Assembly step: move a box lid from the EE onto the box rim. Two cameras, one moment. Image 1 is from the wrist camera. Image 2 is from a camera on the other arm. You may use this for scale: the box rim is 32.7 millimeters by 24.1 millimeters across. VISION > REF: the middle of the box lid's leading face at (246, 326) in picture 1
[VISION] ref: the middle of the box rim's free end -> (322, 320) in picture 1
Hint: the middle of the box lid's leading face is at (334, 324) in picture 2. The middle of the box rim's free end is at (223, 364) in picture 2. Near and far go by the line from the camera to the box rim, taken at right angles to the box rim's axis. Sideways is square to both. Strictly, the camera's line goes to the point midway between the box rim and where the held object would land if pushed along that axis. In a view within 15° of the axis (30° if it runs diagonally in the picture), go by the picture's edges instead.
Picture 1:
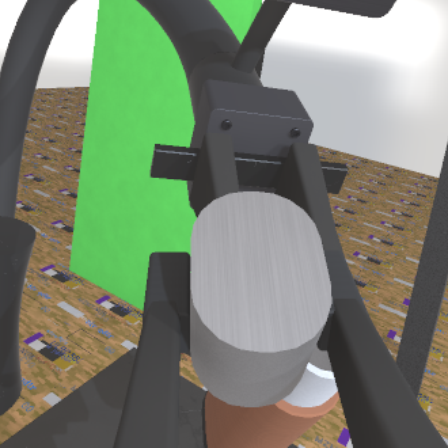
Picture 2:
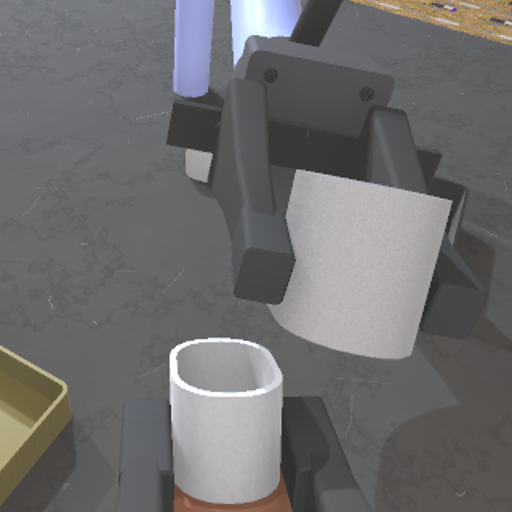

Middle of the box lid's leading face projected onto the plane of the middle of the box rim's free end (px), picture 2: (333, 352)
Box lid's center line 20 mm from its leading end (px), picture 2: (354, 242)
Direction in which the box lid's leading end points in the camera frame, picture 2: [-0.19, 0.97, 0.16]
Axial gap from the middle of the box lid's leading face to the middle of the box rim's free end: 7 mm
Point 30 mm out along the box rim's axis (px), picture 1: (365, 269)
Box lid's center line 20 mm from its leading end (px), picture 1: (253, 290)
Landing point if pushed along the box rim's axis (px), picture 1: (239, 337)
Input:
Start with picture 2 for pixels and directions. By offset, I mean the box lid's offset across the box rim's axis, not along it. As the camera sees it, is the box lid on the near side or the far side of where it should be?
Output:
the far side
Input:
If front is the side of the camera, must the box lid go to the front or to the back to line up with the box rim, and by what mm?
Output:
To the front, 11 mm.
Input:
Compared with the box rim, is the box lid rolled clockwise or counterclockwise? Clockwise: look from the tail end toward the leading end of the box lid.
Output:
Clockwise
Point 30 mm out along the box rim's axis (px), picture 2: (224, 234)
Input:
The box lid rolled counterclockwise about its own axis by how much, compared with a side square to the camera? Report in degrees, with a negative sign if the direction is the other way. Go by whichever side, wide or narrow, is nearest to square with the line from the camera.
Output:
19.0
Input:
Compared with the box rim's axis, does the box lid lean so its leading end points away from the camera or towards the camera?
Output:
Towards
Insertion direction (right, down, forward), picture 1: [-0.23, 0.73, 0.64]
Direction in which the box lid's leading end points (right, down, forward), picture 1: [-0.04, 0.74, 0.67]
